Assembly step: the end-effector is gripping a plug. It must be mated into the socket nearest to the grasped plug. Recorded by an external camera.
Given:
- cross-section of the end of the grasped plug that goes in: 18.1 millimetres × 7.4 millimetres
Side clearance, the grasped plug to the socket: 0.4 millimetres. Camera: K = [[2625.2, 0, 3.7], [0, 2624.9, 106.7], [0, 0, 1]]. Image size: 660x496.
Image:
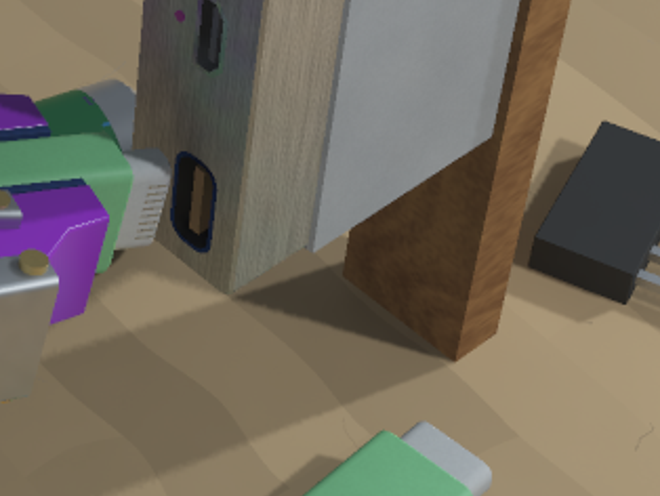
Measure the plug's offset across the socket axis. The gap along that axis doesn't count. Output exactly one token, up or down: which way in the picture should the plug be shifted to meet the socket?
down

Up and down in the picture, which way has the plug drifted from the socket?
Up

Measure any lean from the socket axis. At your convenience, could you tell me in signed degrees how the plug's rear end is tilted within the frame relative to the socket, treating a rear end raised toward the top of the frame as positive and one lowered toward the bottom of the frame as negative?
+22°
